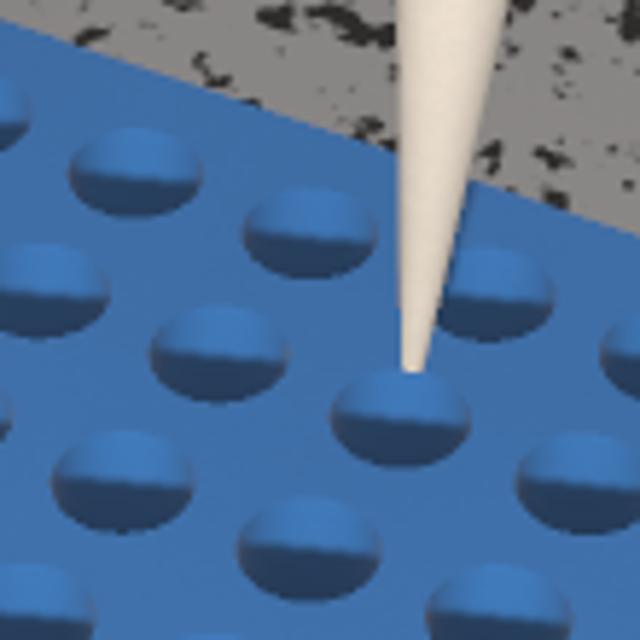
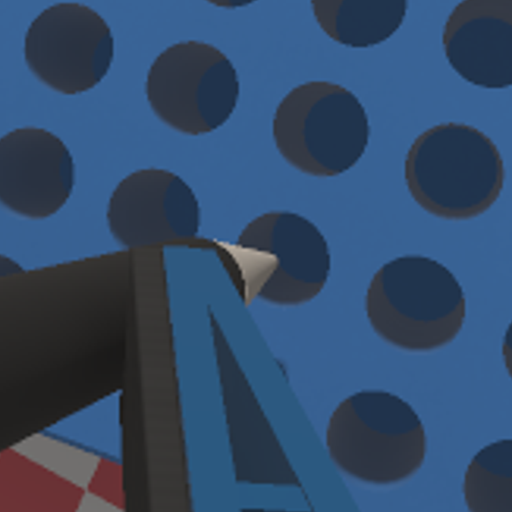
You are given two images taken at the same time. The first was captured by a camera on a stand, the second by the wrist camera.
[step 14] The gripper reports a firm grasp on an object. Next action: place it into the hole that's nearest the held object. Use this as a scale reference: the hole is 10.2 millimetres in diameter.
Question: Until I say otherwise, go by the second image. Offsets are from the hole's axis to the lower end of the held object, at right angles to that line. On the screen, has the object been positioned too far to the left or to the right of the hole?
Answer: It has been positioned too far to the left.

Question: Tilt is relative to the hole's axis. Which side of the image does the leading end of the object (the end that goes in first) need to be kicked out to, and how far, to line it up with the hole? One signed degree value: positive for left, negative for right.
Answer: 3°

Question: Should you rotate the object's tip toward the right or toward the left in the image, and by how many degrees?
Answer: Toward the left, 3°
